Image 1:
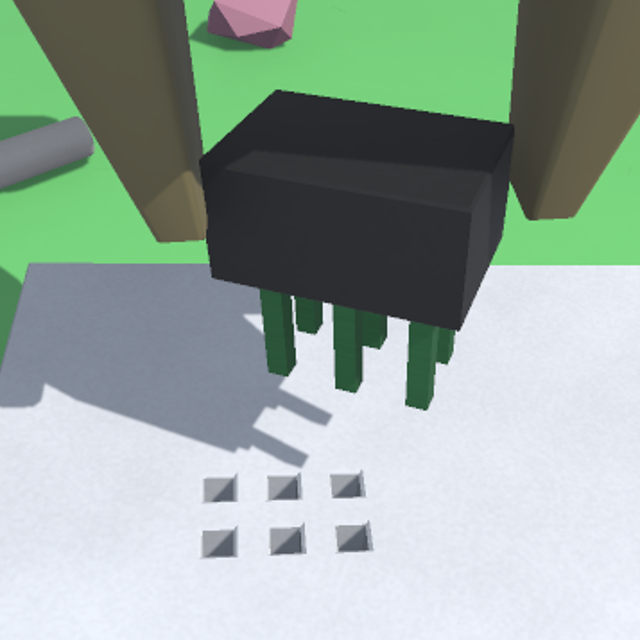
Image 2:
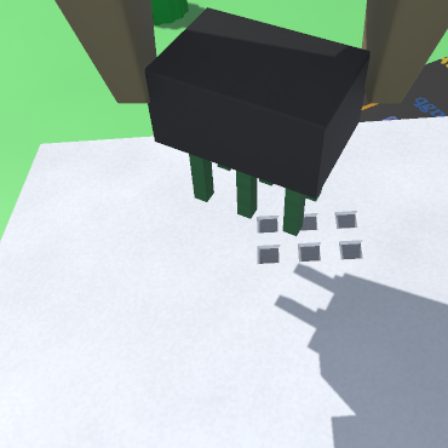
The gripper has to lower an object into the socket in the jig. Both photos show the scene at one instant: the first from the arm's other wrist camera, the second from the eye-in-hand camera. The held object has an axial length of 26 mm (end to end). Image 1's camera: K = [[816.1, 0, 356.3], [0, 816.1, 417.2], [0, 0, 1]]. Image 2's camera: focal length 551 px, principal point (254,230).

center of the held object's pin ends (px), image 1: (361,362)
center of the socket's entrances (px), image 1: (284,511)
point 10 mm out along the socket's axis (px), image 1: (285,458)
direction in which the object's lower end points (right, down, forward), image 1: [0.01, 0.72, 0.69]
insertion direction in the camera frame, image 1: [-0.08, 0.68, 0.73]
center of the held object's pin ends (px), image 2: (258,195)
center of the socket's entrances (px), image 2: (309,236)
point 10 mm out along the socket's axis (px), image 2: (308,200)
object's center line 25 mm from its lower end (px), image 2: (259,66)
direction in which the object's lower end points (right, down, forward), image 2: [0.00, 0.62, 0.78]
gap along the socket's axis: 18.7 mm
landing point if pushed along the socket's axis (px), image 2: (265,265)
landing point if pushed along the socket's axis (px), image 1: (349,466)
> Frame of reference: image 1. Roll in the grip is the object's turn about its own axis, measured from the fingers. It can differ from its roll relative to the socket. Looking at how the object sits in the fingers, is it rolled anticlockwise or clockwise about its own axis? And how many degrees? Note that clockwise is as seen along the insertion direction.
clockwise, 26.2 deg
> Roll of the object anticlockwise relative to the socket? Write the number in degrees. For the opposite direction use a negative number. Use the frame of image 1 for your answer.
-26.4
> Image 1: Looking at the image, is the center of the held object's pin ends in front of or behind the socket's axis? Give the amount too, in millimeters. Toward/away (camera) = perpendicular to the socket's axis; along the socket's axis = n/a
behind, 7.8 mm
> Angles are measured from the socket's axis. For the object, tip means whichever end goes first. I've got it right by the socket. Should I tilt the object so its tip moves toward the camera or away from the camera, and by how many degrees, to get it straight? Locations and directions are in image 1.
Tip away from the camera, 3.4°
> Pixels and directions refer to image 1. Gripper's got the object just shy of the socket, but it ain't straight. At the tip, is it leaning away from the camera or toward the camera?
Toward
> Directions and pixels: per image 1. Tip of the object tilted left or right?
Right
